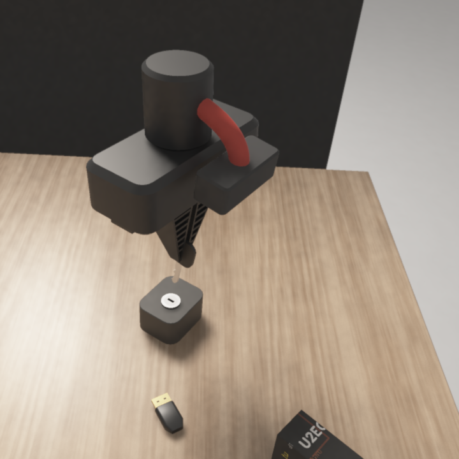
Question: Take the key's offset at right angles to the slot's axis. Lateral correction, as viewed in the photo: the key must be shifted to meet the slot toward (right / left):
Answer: Left
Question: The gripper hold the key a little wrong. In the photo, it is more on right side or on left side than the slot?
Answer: Right side
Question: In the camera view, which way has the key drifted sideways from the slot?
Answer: To the right
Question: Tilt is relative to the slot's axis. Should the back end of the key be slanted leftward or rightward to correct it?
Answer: It should be slanted leftward.
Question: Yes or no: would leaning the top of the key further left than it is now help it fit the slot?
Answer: yes
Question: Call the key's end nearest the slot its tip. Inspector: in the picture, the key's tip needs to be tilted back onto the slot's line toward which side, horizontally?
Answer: Right
